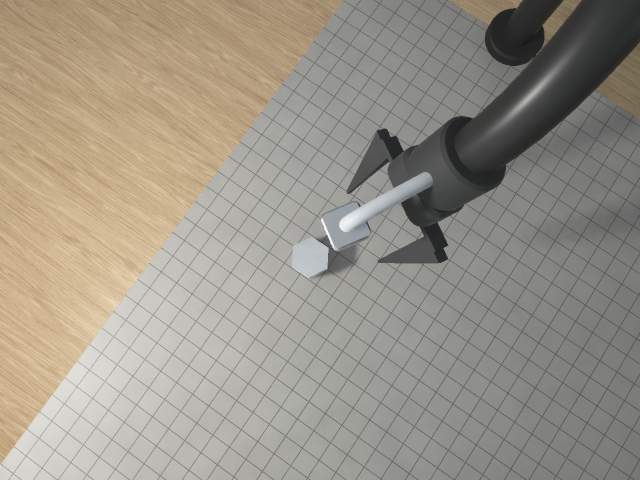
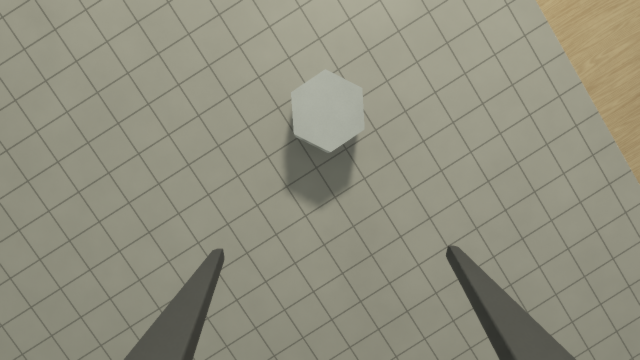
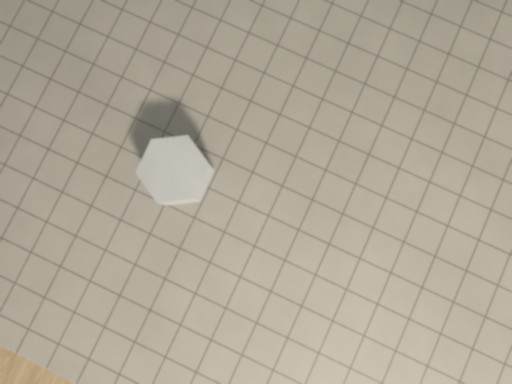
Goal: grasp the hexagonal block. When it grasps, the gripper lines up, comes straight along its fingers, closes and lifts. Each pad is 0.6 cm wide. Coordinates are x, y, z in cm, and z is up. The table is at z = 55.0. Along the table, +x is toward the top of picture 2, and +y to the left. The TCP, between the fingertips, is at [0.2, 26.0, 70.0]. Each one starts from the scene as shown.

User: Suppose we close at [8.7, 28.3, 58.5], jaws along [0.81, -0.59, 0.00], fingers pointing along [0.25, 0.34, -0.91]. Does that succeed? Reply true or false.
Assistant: false

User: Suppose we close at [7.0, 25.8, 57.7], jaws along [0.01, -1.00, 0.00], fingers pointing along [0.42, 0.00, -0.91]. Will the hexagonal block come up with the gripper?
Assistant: Yes.

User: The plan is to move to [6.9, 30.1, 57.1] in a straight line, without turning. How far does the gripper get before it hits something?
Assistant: About 13.4 cm

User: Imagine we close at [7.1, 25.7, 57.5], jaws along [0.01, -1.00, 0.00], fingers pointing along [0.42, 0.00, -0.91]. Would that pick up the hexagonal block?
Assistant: Yes.

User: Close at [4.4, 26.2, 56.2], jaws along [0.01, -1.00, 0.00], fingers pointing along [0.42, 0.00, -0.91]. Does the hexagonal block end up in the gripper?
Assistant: No

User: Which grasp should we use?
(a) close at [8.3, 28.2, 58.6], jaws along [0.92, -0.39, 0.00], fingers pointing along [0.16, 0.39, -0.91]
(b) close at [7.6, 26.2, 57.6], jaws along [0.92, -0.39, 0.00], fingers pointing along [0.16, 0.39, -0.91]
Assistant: (b)

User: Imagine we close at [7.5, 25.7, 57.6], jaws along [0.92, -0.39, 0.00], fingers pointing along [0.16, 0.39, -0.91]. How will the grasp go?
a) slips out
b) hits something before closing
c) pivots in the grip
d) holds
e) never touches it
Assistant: d

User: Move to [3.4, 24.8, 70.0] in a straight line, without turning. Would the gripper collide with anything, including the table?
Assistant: No.

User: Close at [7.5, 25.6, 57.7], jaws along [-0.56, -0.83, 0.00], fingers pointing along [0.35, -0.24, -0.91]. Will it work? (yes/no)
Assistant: yes

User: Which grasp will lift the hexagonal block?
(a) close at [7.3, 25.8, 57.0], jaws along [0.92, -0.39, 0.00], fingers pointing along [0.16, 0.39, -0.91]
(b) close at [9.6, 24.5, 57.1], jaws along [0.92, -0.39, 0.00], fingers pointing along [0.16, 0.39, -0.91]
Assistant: (a)

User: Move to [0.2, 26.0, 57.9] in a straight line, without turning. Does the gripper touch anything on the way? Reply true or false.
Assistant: false

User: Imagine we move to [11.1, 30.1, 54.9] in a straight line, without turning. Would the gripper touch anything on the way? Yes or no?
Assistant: Yes

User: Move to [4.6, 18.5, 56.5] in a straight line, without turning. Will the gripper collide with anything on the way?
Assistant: No
